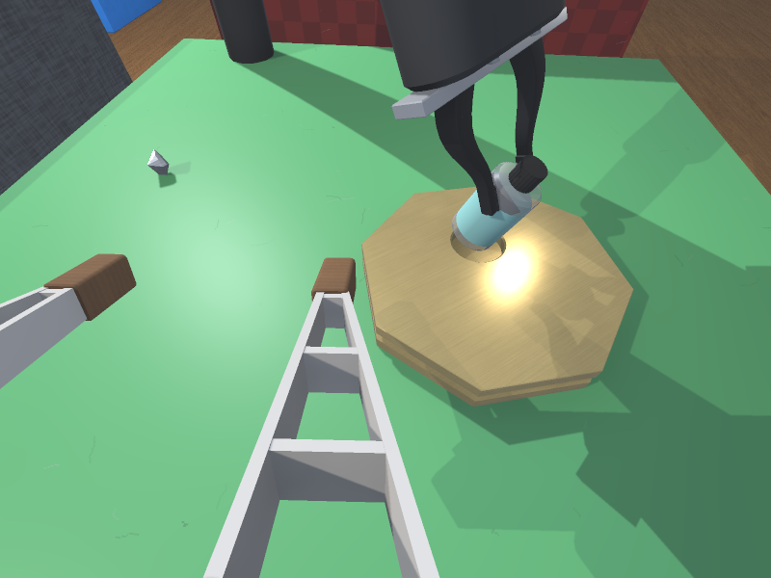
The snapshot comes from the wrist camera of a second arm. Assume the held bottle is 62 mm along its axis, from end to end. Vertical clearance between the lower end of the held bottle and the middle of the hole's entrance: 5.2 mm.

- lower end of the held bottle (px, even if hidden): (471, 231)
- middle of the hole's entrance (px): (478, 241)
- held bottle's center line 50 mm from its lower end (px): (520, 181)
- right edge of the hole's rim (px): (504, 247)
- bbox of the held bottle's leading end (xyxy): [453, 214, 489, 249]
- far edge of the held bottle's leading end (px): (475, 217)
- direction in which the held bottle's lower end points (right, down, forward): [-0.33, 0.41, 0.85]
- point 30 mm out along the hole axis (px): (488, 205)
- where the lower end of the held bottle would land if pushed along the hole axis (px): (469, 237)
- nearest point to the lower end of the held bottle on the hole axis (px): (479, 236)
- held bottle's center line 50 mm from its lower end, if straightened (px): (488, 164)
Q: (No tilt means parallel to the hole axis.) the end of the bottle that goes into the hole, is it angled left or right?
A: left
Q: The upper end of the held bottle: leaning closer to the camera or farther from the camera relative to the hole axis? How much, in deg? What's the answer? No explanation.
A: closer, 5°
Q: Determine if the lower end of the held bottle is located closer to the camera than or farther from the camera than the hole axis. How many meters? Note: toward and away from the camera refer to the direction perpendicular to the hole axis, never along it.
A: farther, 0.0021 m
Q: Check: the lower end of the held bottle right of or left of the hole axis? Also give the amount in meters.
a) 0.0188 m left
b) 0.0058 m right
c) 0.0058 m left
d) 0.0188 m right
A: c
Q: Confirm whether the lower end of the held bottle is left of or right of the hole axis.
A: left
